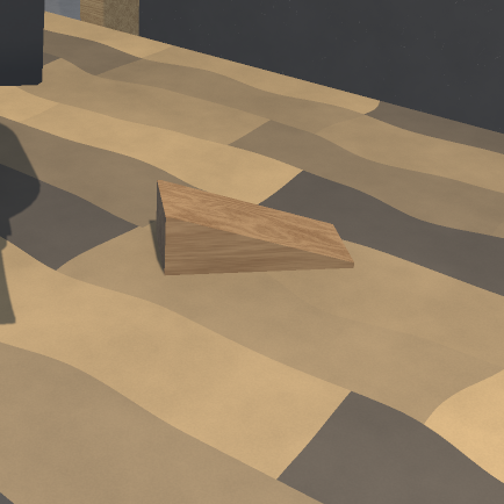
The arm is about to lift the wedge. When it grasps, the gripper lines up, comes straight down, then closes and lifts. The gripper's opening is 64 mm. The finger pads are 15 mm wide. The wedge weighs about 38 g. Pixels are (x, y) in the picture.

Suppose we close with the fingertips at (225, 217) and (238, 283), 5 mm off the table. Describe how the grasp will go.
It's held firmly, and lifts cleanly.
